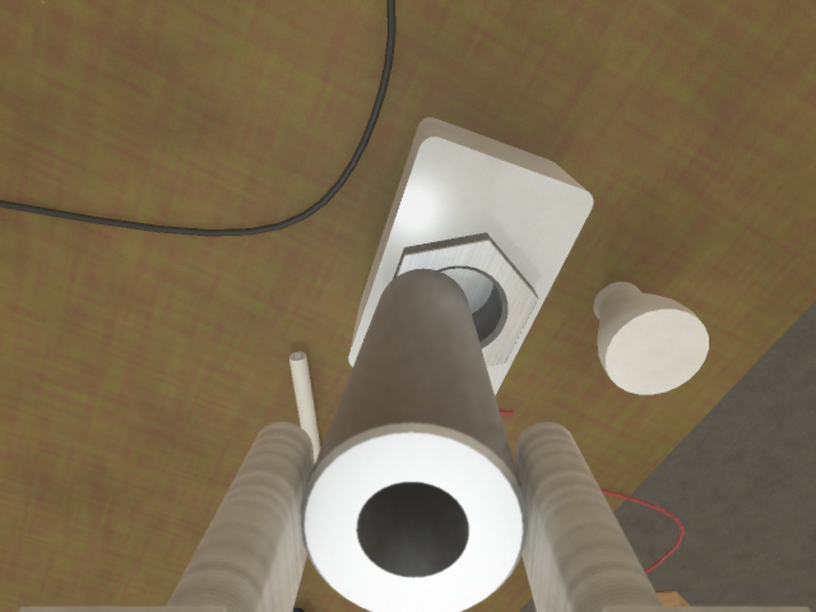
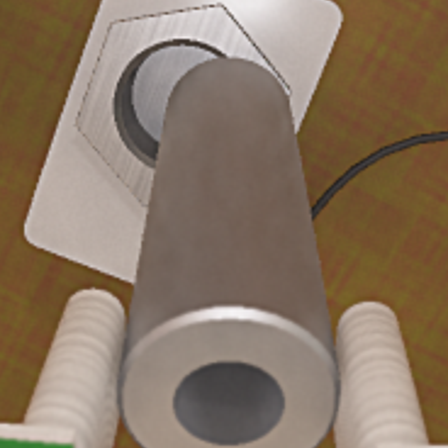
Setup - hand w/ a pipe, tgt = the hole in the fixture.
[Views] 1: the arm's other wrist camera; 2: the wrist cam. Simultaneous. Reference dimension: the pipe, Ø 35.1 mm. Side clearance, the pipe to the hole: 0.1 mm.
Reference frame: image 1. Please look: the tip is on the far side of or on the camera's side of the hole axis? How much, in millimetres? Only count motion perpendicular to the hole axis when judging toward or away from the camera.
Camera's side, 3 mm
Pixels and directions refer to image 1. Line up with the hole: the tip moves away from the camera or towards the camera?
Away
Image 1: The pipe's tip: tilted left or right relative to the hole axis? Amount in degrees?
Right, 0.4°
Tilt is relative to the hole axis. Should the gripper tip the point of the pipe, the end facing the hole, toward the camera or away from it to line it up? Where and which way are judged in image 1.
Toward the camera
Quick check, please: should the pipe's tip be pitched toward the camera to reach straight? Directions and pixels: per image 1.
Yes
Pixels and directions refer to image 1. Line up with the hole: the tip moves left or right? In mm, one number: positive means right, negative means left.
13
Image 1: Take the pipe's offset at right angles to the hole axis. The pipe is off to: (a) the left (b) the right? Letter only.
a
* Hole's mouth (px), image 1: (457, 312)
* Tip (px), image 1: (423, 314)
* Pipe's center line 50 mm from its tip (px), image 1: (421, 361)
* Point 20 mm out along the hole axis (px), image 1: (461, 338)
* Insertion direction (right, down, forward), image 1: [0.00, -0.46, 0.89]
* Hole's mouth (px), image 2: (181, 108)
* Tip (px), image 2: (228, 116)
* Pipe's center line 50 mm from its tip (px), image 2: (228, 197)
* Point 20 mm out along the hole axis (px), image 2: (176, 118)
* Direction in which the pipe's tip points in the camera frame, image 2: [0.03, -0.46, 0.89]
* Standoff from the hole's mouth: 4 mm
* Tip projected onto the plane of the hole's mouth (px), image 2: (228, 114)
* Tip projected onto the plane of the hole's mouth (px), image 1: (423, 309)
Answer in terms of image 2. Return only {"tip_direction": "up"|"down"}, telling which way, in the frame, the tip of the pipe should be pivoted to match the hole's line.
{"tip_direction": "down"}
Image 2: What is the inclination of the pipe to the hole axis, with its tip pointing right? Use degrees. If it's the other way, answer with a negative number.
-1.3
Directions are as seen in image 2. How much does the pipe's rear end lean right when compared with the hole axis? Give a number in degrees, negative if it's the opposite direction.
1.3
